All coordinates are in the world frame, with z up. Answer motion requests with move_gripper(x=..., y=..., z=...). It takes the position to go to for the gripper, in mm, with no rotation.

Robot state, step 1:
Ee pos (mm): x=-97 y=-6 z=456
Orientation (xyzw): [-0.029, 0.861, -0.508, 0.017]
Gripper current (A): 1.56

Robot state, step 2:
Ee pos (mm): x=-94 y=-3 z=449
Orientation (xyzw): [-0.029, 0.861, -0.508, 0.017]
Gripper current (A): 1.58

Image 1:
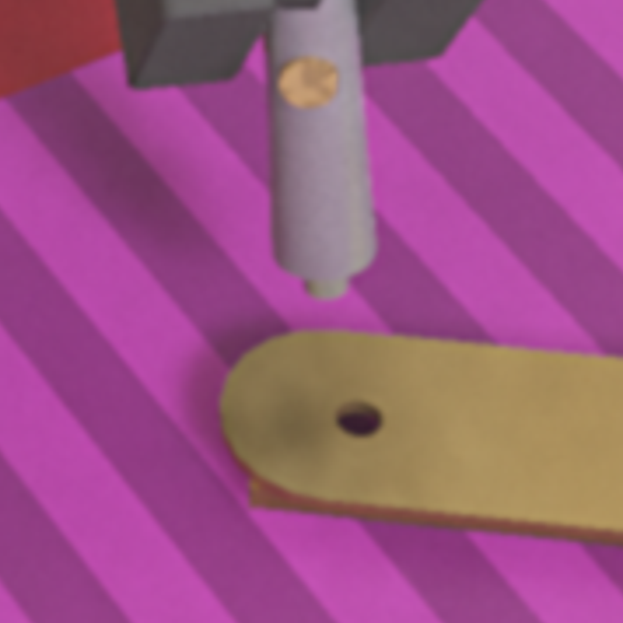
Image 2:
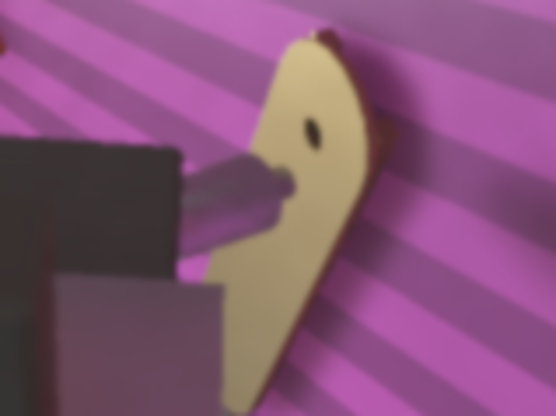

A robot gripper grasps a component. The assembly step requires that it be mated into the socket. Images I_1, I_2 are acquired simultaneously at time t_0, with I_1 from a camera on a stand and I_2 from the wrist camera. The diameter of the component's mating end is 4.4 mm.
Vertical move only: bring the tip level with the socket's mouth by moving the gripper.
move_gripper(x=-94, y=-3, z=440)

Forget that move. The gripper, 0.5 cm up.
move_gripper(x=-94, y=-3, z=454)

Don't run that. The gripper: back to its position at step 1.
move_gripper(x=-97, y=-6, z=456)
